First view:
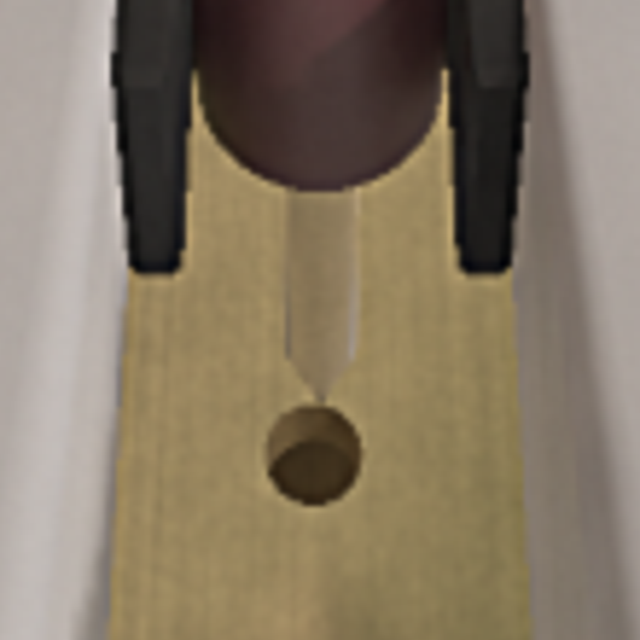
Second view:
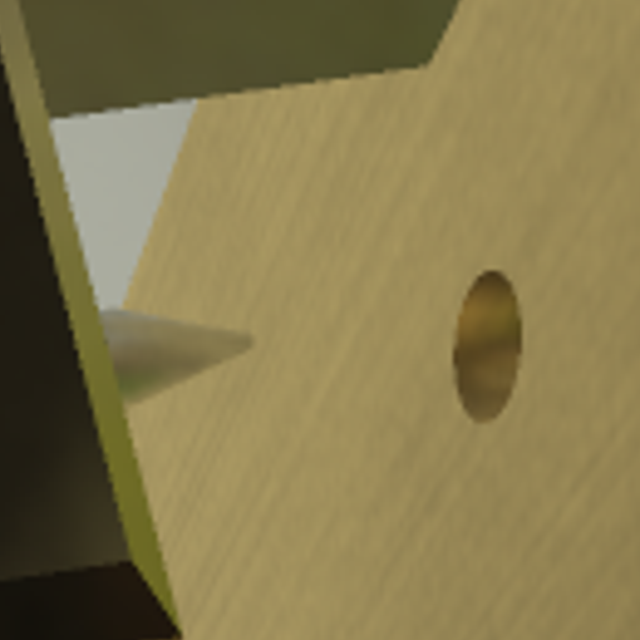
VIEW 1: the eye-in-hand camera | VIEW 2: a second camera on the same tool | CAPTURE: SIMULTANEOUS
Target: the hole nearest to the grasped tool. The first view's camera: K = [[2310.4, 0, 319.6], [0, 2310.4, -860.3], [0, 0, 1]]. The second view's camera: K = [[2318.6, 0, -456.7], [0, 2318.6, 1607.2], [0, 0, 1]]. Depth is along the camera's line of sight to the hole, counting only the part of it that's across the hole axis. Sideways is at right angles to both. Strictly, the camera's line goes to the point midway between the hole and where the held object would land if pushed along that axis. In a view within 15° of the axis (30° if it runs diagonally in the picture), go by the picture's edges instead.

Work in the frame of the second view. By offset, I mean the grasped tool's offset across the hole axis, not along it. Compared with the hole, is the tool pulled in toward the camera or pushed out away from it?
Pulled in
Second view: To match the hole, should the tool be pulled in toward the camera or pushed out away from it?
Pushed out
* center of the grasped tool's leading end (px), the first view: [320, 397]
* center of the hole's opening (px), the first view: [313, 454]
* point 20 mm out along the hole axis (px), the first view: [312, 269]
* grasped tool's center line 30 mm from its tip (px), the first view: [320, 75]
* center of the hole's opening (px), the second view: [486, 348]
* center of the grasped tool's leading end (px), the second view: [251, 341]
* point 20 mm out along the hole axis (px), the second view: [21, 418]
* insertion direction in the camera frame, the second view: [0.98, -0.18, 0.06]
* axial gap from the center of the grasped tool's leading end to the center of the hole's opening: 10.8 mm
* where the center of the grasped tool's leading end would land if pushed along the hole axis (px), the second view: [506, 303]
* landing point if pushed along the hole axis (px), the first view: [320, 492]
